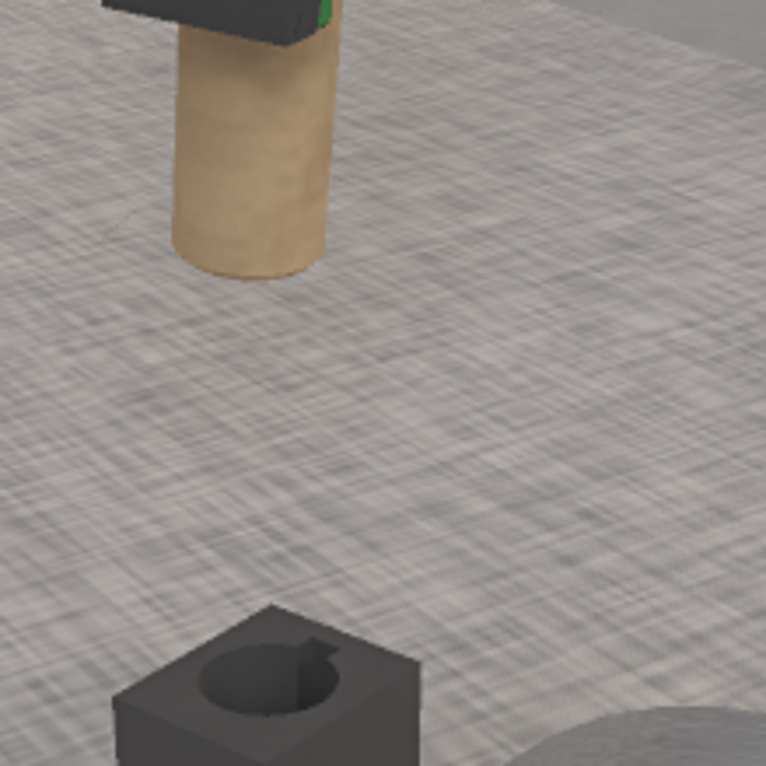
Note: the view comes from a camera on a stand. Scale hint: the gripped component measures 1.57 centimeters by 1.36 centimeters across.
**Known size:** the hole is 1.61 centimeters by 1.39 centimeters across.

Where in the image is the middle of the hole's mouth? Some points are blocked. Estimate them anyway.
(268, 679)
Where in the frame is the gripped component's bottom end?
(247, 252)
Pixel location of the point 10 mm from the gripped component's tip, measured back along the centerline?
(253, 143)
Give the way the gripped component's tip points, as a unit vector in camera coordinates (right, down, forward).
[-0.05, 0.80, 0.60]
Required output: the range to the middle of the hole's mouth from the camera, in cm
21.1 cm
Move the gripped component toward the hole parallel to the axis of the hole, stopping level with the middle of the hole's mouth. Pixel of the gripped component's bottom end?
(259, 663)
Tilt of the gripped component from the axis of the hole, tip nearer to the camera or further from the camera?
Further
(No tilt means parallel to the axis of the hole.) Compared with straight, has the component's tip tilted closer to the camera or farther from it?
Farther from the camera.
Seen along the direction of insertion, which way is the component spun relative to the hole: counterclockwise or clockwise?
It's spun counterclockwise.
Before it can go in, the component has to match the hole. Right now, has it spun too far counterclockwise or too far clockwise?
counterclockwise
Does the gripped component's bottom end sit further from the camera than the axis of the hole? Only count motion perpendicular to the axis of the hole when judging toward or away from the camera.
Yes
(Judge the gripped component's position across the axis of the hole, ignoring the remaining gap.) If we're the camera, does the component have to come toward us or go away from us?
toward us
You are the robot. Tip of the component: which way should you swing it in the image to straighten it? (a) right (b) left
a
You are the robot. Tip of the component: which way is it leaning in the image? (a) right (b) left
b
